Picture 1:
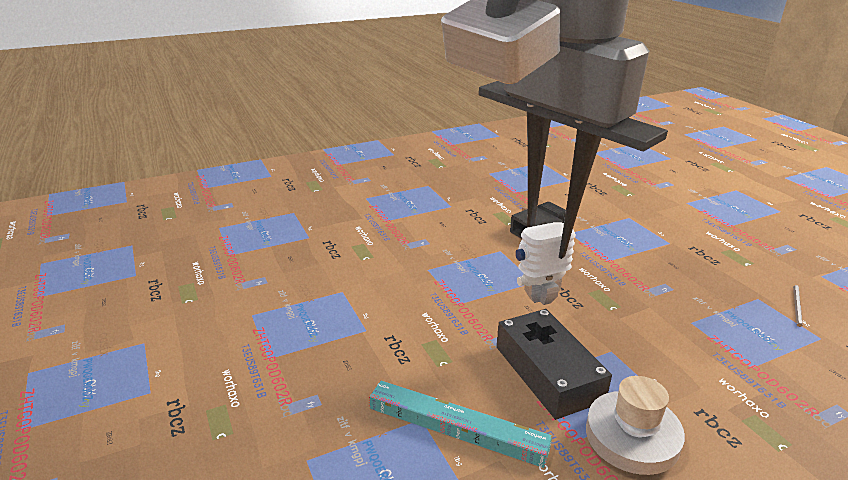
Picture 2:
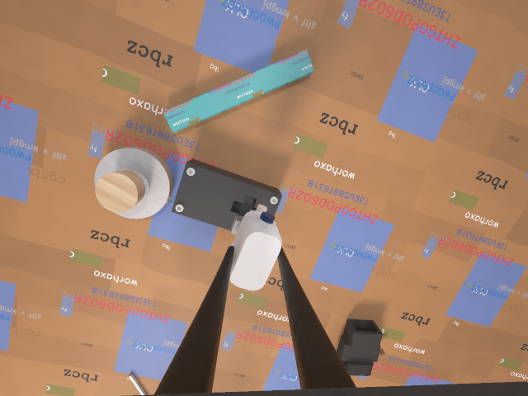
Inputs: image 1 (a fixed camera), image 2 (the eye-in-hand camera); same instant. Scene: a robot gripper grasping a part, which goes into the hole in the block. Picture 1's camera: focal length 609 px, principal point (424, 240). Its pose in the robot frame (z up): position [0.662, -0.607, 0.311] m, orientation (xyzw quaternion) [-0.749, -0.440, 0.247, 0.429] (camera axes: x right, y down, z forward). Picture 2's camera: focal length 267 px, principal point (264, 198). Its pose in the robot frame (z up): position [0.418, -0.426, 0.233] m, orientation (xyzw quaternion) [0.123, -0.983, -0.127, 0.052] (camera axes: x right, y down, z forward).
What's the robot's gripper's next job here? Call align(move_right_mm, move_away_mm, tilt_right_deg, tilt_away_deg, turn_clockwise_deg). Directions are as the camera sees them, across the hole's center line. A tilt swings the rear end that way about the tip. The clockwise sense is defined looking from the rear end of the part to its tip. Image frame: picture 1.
align(2.0, -0.5, 1, -3, -2)
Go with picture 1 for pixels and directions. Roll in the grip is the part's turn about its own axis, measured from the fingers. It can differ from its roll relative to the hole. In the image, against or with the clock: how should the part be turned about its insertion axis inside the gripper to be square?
against the clock
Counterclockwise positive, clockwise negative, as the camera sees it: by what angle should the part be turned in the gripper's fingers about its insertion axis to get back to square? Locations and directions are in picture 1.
22°
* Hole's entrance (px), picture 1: (539, 333)
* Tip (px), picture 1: (541, 298)
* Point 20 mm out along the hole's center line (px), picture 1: (542, 311)
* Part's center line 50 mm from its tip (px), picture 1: (548, 236)
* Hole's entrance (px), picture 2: (246, 210)
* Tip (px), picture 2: (249, 222)
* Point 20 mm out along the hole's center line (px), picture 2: (246, 218)
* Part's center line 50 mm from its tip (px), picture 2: (255, 258)
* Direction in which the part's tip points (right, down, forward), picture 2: [-0.11, -0.29, 0.95]
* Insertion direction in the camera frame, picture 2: [-0.07, -0.26, 0.96]
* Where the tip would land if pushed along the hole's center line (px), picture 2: (248, 209)
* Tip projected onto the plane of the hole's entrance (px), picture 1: (537, 332)
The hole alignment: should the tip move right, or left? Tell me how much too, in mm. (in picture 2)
Left, 2.0 mm
